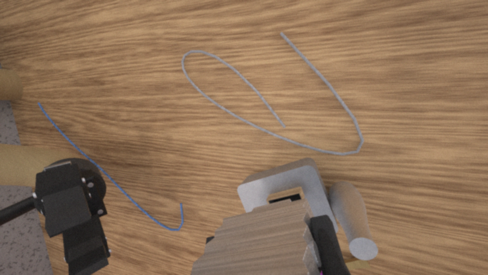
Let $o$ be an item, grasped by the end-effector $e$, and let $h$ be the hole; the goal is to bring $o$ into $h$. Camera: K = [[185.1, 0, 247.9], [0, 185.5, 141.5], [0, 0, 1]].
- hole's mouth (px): [284, 200]
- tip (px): [272, 206]
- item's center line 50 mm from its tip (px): [256, 262]
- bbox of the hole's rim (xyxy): [269, 194, 300, 206]
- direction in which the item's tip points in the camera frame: [0.28, -0.22, 0.94]
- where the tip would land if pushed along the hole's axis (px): [281, 183]
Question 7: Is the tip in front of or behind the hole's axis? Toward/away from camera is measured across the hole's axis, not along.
in front
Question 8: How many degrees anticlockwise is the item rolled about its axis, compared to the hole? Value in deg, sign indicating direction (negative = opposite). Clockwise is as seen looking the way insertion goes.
0.0
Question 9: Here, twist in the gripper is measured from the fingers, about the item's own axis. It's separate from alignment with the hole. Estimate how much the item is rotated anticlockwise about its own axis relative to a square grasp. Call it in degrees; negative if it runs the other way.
0.0
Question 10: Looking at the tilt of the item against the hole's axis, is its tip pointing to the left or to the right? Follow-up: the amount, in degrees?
left, 2.5°
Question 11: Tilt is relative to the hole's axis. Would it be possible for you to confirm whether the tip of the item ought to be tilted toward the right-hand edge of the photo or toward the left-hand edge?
It ought to be tilted toward the right-hand edge.
